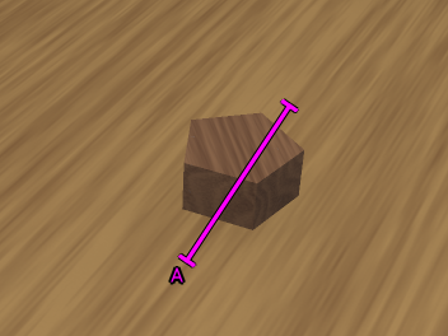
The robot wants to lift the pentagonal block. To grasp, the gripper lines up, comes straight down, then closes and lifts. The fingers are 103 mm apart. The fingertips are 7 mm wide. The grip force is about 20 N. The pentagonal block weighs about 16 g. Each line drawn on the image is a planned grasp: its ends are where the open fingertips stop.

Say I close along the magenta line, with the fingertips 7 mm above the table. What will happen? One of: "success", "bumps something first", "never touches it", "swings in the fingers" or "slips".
success
